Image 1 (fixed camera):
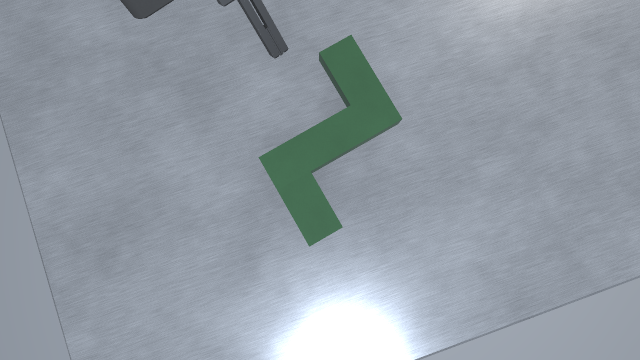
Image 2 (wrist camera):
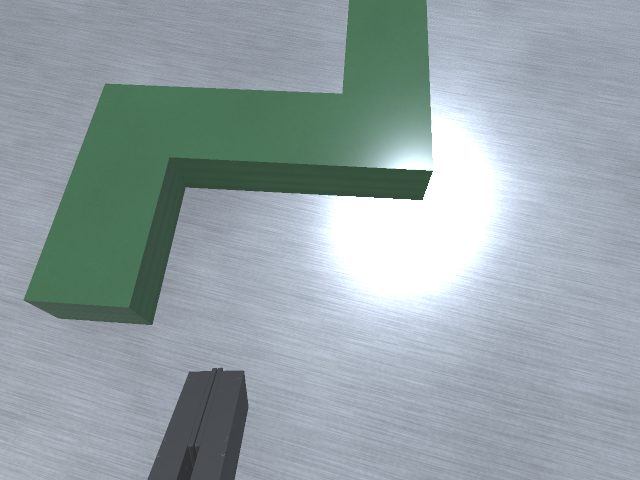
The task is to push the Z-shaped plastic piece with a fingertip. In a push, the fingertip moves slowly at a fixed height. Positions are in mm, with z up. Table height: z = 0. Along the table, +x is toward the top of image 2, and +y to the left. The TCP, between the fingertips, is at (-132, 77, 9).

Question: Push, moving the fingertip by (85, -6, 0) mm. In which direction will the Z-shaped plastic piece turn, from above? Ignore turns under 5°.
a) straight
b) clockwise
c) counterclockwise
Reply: a

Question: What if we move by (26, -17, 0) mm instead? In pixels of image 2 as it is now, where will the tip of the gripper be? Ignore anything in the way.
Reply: (301, 274)
